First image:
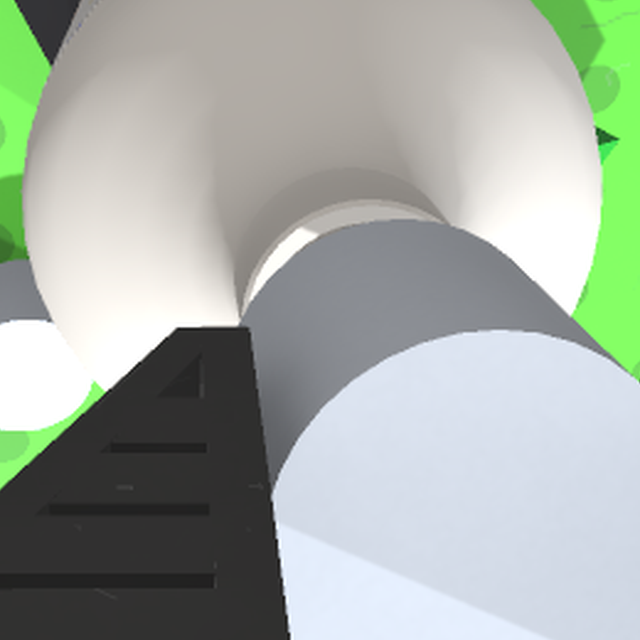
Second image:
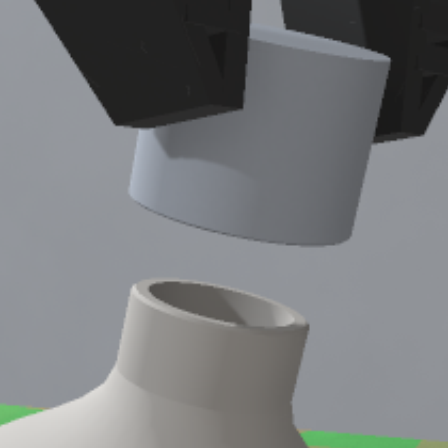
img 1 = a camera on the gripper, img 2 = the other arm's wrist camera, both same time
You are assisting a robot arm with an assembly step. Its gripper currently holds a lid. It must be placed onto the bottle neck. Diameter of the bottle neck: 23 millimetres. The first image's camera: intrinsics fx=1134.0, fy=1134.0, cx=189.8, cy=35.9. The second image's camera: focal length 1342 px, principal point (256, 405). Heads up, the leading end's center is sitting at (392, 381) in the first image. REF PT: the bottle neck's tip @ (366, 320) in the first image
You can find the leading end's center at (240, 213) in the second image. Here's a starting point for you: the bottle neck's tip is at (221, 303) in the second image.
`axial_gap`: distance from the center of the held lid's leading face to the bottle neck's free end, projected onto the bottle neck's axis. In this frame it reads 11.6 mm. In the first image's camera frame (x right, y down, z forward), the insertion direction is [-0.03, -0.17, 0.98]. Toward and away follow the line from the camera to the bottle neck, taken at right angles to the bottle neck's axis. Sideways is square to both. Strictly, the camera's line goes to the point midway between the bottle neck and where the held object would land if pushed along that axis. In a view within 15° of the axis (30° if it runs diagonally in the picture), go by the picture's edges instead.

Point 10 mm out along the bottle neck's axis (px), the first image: (389, 370)
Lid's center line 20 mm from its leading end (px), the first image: (473, 522)
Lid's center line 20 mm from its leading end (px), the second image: (272, 50)
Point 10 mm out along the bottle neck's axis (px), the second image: (238, 226)
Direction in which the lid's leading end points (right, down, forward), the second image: [-0.19, 0.92, 0.33]
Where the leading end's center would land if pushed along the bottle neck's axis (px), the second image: (220, 303)
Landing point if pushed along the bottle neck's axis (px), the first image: (366, 322)
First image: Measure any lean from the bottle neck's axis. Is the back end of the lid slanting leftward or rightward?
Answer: It slants rightward.
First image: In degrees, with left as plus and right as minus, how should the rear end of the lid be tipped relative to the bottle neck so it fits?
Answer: +3°
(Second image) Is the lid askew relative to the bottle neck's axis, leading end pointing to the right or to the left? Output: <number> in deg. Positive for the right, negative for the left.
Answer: 1
